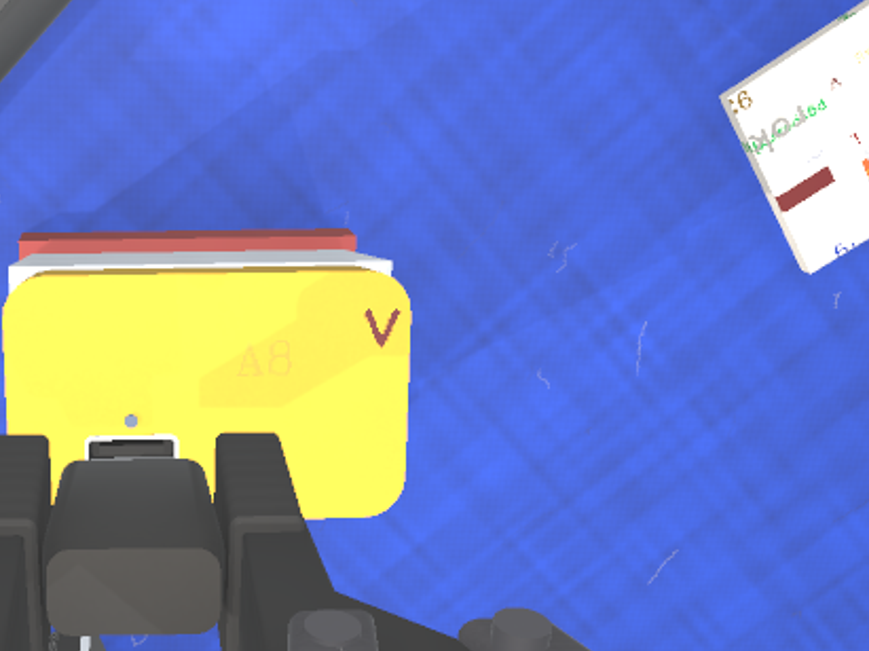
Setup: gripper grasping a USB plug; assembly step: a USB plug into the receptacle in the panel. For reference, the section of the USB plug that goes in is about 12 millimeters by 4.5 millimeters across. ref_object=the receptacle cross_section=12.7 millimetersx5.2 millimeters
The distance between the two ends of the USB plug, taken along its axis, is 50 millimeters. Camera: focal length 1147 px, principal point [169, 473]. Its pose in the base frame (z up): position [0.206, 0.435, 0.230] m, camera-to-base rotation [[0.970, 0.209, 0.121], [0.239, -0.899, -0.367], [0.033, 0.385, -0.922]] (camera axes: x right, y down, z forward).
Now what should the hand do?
It's lined up and straight, so guide it straight in.
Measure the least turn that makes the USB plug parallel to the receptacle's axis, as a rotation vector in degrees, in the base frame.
[0, 0, 0]
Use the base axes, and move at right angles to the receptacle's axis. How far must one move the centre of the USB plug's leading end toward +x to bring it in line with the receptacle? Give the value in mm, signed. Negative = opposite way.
-0.2
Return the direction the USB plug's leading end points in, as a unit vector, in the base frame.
[0.04, -0.16, -0.99]
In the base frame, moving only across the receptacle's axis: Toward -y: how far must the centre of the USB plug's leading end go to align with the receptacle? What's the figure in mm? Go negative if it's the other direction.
0.3
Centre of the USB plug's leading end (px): [133, 473]
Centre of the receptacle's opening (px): [131, 456]
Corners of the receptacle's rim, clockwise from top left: [88, 440], [174, 438], [174, 472], [89, 474]
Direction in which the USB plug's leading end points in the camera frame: [-0.03, -0.23, 0.97]
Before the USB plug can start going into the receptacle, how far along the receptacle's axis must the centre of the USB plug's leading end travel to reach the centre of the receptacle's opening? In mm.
Hard to tell when looking along the axis: about 0 to 18 mm. A side view would help.
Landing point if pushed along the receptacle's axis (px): [133, 455]
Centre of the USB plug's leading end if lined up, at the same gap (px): [131, 474]
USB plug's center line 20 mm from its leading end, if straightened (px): [133, 511]
